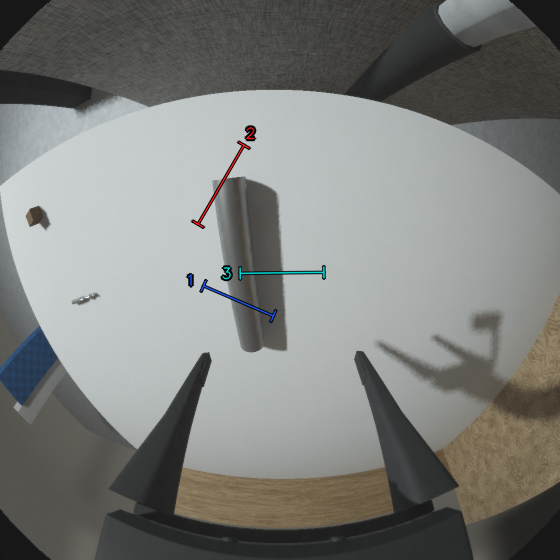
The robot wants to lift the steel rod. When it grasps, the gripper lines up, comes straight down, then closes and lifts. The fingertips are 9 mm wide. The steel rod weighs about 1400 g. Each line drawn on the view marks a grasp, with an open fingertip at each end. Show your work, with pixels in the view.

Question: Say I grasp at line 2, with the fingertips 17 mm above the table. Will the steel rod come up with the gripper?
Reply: Open fingertips: (198, 224) and (243, 145)
Way in: clear.
The fingers overlap it by 17 mm from their tips.
They meet a corner or a slope.
That's too steep for friction to hold.
Answer: No
